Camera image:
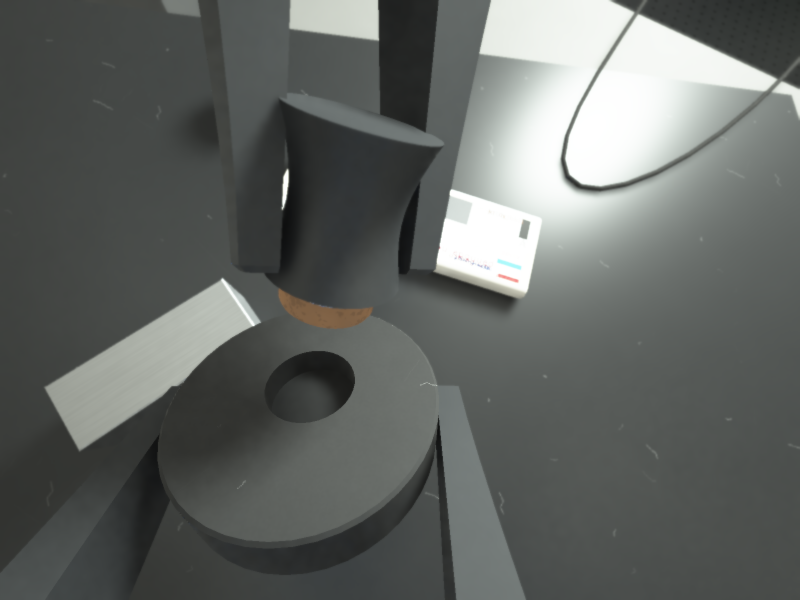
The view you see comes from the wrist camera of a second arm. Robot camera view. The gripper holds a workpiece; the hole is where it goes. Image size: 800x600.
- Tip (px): [326, 301]
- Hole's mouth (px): [310, 383]
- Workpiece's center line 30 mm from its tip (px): [355, 163]
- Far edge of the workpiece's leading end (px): [319, 278]
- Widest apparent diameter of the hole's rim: 93 px
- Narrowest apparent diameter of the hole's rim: 68 px
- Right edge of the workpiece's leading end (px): [368, 303]
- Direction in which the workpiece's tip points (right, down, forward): [-0.27, 0.83, 0.48]
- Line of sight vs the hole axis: 40 degrees
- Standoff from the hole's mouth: 27.2 mm
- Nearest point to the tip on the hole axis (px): [290, 303]
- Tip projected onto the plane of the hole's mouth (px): [340, 381]
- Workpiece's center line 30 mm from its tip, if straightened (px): [303, 163]

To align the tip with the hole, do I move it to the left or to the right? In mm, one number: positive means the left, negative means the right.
+7.5

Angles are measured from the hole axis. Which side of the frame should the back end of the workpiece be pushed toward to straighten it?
Left

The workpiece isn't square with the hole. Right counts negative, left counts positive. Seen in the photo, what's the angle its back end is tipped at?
-18°

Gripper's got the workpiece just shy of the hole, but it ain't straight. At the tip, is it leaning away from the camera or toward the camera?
Toward
